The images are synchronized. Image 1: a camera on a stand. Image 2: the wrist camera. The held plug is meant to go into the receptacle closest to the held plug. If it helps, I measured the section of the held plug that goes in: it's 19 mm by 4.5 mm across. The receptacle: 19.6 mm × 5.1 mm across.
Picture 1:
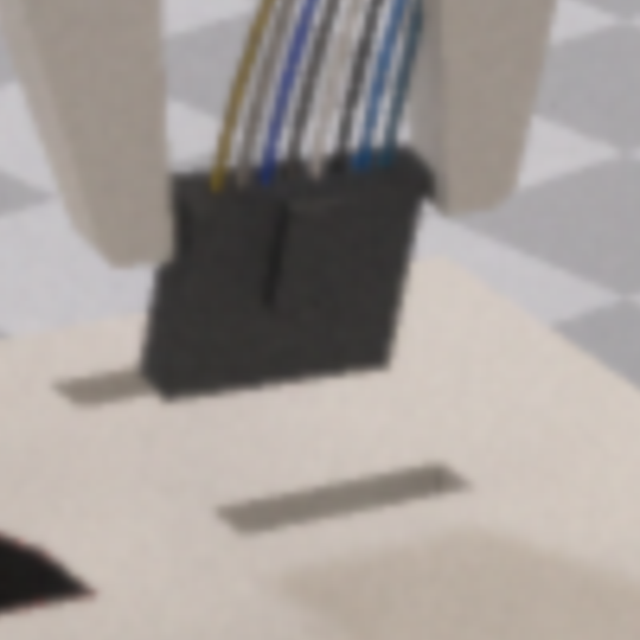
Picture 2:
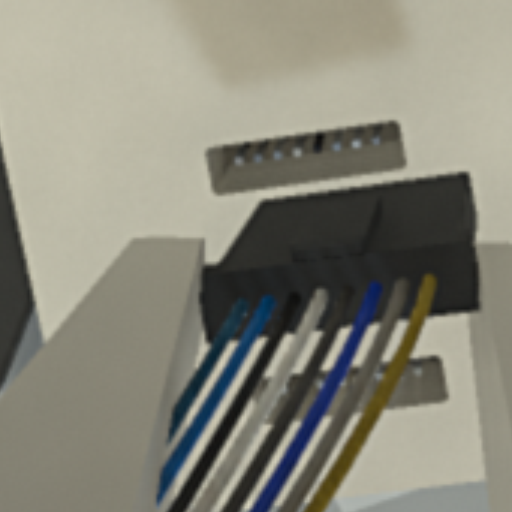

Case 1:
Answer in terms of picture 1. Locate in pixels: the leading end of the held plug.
(263, 372)

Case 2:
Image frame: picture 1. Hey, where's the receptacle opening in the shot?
(342, 498)

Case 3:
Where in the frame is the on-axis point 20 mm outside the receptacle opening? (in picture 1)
(353, 244)

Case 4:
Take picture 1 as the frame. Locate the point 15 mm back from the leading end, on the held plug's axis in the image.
(297, 191)

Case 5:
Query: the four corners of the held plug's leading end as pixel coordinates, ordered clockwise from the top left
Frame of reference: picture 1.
(134, 373), (360, 340), (392, 371), (164, 406)

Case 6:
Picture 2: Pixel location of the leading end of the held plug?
(367, 210)

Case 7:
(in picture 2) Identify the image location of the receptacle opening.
(305, 158)

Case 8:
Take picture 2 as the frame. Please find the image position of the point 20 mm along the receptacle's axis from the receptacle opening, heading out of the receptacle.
(275, 276)

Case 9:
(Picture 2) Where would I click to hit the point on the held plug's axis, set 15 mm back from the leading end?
(338, 285)

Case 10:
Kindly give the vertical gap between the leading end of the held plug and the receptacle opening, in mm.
11.1 mm

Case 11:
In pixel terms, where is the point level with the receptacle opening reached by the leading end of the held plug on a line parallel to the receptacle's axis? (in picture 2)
(374, 151)

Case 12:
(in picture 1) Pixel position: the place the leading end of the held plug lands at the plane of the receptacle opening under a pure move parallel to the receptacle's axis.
(258, 513)

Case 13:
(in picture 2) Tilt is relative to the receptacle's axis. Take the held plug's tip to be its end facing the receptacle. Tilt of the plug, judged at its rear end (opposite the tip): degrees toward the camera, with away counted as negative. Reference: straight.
7.5°

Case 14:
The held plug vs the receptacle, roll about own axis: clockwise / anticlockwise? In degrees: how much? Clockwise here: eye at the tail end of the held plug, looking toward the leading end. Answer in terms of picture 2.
Anticlockwise, 1.1°

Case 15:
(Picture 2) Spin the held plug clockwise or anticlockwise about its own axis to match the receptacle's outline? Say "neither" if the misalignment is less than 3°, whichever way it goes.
neither

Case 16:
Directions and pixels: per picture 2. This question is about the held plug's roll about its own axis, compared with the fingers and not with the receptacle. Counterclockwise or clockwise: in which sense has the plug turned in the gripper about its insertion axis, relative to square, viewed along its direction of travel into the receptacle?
Counterclockwise

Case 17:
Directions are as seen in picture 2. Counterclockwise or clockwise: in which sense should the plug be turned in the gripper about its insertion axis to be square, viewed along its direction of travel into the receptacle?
Clockwise

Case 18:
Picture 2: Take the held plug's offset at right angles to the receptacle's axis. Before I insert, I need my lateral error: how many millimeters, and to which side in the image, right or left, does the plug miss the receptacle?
6.5 mm, right

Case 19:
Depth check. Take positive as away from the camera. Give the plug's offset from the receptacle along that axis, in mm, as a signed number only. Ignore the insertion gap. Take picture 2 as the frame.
-2.0

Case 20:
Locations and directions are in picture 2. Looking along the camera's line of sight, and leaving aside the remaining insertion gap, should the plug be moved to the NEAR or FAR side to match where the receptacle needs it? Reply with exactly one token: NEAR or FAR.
FAR

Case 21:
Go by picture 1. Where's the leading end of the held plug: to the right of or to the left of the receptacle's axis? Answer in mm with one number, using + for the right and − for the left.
-6.0

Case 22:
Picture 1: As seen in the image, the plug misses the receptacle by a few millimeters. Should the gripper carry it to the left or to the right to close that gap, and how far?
To the right, 6.0 mm
